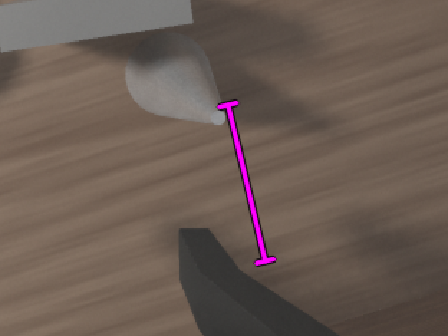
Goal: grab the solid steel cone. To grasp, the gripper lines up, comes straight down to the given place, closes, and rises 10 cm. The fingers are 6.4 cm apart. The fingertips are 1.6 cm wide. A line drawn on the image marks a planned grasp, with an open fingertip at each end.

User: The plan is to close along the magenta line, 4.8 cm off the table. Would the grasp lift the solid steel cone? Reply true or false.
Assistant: false
